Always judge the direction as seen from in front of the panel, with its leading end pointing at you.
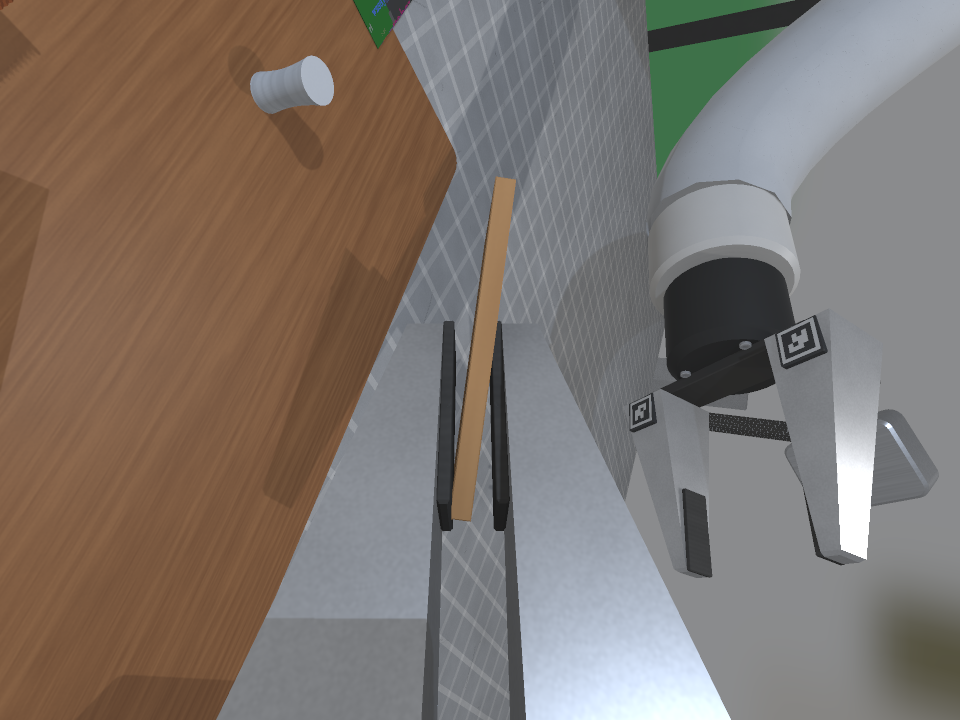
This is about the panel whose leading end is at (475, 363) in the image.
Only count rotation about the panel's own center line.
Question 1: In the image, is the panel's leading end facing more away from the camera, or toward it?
away
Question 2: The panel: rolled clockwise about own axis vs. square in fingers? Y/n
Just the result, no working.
no
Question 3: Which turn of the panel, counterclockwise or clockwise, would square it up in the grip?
clockwise
